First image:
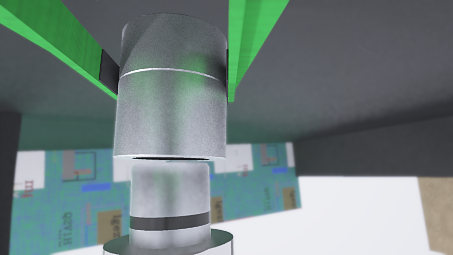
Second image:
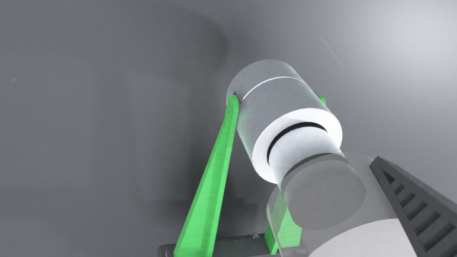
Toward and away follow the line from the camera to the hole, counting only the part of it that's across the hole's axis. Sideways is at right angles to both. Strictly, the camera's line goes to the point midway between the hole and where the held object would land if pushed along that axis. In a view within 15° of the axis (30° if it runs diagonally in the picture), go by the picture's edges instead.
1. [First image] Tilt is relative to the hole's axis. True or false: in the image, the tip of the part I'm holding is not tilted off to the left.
False
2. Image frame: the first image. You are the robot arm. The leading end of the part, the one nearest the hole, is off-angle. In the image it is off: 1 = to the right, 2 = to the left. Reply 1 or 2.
2
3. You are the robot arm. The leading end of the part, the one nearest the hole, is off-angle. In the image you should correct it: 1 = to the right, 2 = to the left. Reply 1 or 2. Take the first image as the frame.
1
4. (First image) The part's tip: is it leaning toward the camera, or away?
away
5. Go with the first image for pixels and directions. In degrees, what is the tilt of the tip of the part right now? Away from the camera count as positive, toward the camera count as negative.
+2.1°
